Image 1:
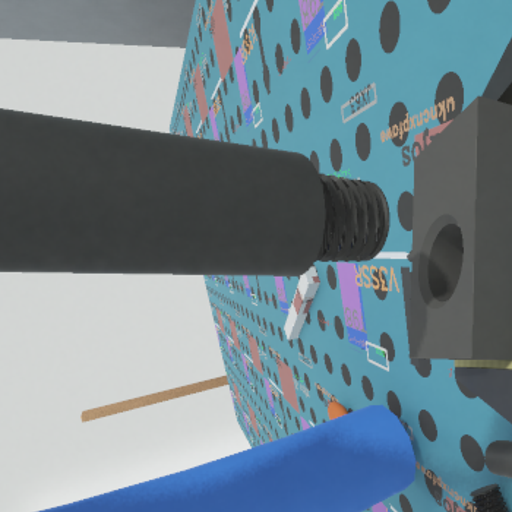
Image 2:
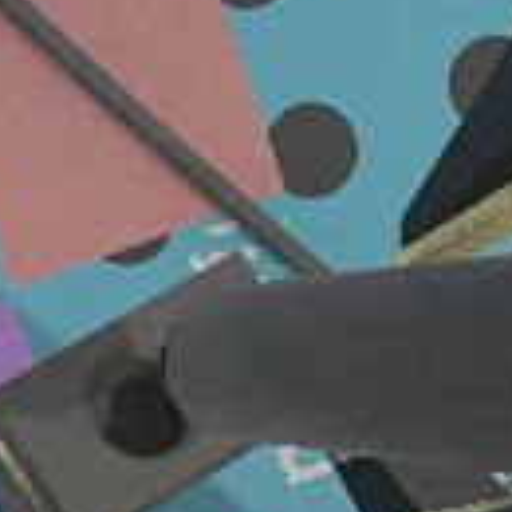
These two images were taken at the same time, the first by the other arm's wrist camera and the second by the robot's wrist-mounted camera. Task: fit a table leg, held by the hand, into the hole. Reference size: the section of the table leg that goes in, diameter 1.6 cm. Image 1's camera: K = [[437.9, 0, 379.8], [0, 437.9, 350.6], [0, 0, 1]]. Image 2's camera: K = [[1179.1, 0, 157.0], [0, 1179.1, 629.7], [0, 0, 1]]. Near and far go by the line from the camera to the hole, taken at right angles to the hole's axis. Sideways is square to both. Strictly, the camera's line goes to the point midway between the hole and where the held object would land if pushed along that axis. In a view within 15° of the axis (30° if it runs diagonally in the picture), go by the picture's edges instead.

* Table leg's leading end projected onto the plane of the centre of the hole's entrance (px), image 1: (446, 234)
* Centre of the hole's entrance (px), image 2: (144, 403)
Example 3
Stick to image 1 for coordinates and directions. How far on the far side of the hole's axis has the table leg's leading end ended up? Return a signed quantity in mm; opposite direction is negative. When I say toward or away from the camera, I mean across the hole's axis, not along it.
-1
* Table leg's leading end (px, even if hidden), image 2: (207, 363)
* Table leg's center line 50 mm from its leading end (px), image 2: (325, 364)
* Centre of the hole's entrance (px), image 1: (438, 262)
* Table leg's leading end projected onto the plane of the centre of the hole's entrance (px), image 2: (182, 403)
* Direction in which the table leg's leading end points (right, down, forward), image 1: [0.76, -0.12, 0.63]
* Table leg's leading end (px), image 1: (366, 222)
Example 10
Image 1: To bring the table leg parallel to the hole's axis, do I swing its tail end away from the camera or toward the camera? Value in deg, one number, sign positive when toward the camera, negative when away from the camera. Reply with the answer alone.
-21
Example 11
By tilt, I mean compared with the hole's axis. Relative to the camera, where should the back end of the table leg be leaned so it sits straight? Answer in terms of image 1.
Away from the camera
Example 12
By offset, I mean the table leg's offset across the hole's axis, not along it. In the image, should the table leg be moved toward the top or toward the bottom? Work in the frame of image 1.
Bottom
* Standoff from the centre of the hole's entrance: 18 mm
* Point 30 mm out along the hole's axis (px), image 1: (305, 246)
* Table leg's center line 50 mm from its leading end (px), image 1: (65, 198)
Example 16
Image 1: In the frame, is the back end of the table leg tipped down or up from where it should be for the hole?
down
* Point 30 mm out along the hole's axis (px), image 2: (182, 333)
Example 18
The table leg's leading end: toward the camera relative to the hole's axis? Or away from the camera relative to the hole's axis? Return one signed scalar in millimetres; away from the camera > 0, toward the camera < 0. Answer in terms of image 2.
3
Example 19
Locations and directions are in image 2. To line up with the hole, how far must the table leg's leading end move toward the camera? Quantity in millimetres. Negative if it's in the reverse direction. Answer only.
3
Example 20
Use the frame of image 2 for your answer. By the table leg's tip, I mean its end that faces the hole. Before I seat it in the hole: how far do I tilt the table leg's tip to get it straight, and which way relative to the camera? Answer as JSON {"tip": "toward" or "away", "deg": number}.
{"tip": "toward", "deg": 17}
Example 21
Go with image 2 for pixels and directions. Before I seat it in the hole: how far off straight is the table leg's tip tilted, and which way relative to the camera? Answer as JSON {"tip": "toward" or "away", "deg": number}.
{"tip": "away", "deg": 17}
